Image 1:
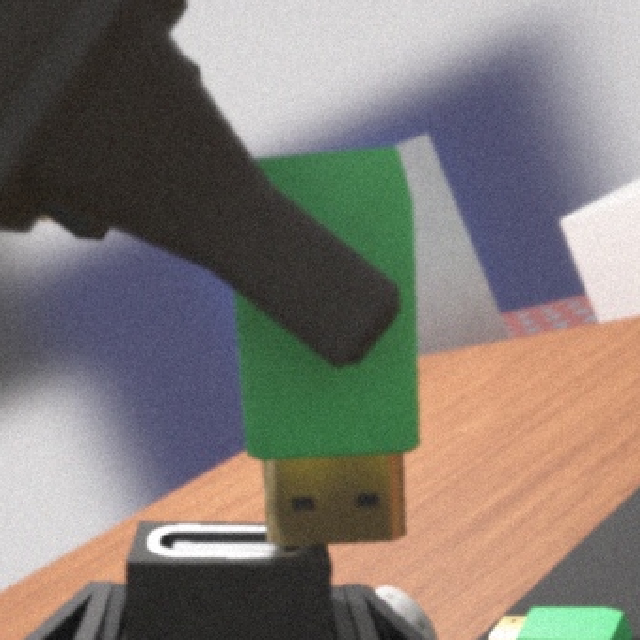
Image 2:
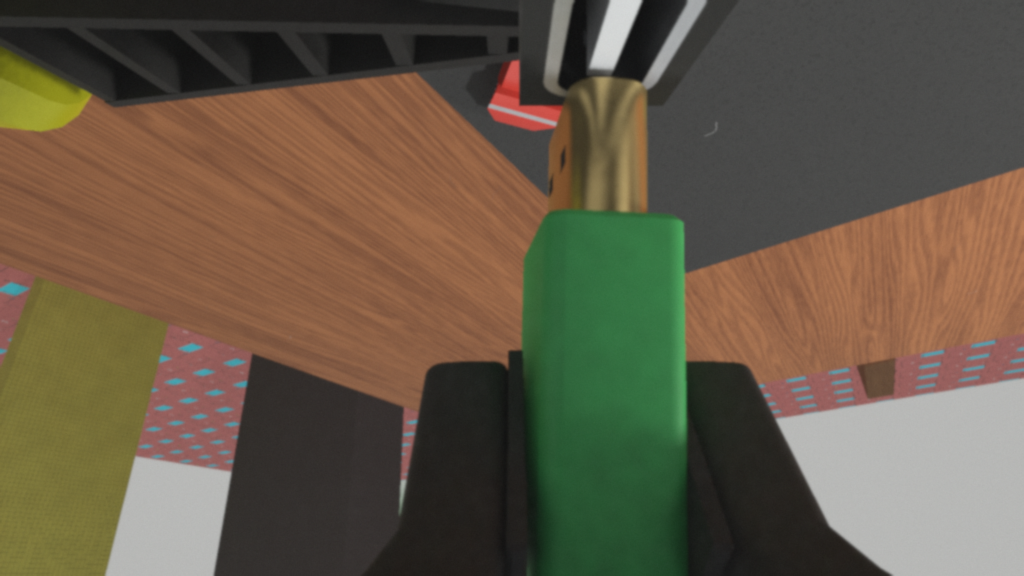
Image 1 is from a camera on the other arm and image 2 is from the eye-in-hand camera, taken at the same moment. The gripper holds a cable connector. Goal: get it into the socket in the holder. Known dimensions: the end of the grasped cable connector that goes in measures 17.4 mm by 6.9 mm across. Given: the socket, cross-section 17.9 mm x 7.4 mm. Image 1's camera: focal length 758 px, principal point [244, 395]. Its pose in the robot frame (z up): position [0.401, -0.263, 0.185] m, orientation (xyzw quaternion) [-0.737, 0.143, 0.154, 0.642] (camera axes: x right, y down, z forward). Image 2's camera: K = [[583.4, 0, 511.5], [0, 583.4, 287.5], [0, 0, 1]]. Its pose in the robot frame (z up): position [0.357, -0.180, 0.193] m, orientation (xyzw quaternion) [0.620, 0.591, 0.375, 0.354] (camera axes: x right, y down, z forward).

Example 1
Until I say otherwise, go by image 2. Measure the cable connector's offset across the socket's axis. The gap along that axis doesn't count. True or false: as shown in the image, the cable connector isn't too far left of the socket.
False
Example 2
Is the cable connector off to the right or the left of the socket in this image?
The left
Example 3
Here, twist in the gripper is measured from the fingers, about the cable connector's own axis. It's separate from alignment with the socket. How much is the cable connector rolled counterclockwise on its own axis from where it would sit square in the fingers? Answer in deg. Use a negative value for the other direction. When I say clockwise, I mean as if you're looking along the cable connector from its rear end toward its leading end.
-4
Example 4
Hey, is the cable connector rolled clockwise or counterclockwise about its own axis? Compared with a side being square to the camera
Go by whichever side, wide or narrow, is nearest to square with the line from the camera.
Clockwise
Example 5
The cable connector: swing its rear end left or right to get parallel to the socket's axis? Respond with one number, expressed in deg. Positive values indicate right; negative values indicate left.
+1
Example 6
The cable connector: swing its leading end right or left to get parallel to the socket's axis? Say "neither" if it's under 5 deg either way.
neither
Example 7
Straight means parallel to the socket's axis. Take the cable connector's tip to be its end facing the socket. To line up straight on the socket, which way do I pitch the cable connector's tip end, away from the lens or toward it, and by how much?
Toward the lens, 6°
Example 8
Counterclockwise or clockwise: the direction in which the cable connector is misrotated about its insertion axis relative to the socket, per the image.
clockwise
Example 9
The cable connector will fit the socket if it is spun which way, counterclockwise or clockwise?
counterclockwise
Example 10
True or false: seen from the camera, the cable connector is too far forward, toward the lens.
False
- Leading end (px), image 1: [335, 534]
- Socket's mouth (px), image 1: [229, 541]
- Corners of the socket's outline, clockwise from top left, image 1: [161, 529], [298, 531], [303, 553], [155, 551]
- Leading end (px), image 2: [592, 120]
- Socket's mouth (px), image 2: [612, 47]
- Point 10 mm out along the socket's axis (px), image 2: [613, 180]
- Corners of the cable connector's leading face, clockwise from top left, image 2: [573, 73], [654, 78], [606, 154], [546, 151]
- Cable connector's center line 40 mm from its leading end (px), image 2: [588, 552]
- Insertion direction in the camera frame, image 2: [0.00, -1.00, 0.05]
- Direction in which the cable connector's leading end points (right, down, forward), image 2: [0.03, -0.99, 0.14]
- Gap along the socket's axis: 1 mm
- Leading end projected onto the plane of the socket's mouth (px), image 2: [592, 110]
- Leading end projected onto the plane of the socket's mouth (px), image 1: [335, 541]
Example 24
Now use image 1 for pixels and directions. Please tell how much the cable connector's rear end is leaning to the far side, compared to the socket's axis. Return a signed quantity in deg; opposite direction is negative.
-2
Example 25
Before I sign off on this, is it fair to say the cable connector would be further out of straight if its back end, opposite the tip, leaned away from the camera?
No
